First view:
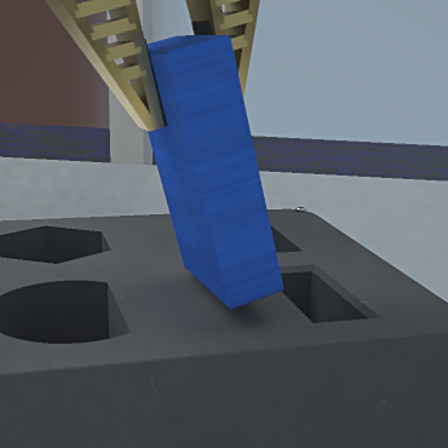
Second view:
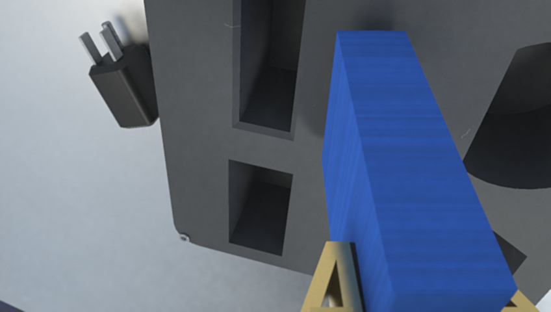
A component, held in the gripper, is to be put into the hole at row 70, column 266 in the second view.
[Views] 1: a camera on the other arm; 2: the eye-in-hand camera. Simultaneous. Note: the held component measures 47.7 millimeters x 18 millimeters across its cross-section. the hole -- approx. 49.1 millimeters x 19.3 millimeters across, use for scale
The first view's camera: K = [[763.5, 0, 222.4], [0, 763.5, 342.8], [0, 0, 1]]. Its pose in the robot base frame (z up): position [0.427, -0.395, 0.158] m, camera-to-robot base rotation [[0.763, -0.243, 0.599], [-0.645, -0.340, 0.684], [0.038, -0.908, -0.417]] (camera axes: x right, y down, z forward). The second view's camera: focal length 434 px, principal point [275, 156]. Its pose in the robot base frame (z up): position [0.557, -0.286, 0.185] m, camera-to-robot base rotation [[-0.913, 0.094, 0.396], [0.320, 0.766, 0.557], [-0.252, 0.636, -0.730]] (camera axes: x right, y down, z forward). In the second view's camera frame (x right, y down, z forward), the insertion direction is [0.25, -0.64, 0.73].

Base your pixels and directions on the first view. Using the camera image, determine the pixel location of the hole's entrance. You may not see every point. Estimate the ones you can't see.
[314, 290]
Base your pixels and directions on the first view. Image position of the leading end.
[230, 279]
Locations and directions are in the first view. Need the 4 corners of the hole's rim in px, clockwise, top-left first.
[264, 269], [312, 266], [372, 315], [316, 320]
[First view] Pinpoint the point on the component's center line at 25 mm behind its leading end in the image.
[213, 207]
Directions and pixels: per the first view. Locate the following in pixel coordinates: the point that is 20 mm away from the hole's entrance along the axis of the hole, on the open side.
[319, 234]
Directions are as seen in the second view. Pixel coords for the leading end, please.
[357, 101]
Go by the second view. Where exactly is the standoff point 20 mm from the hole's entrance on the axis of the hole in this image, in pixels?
[248, 104]
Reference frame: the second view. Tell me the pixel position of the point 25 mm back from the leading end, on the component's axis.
[371, 160]
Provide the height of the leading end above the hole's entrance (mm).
6 mm
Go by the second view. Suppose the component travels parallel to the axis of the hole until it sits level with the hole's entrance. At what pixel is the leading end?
[360, 90]
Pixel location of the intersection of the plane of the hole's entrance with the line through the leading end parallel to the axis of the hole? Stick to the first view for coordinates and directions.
[230, 296]
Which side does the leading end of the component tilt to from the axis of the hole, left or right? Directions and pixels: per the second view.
Left
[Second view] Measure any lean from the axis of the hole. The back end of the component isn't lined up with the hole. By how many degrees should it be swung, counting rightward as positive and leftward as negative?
-15°
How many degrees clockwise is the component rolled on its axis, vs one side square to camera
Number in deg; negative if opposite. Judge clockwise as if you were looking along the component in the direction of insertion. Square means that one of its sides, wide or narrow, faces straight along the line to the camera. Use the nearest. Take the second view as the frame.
18
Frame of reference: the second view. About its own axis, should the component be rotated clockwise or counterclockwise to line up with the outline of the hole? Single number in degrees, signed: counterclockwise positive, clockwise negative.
-3
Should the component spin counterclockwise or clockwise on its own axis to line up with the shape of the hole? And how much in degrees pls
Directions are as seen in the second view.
Clockwise, 3°
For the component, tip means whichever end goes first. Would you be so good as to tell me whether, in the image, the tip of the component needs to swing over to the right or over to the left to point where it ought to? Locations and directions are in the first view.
It needs to swing 15° over to the left.
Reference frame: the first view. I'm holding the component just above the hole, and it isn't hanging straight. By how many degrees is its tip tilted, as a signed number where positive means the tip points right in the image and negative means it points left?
15°
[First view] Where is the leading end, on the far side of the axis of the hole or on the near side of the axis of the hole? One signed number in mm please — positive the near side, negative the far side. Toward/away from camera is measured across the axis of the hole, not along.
11
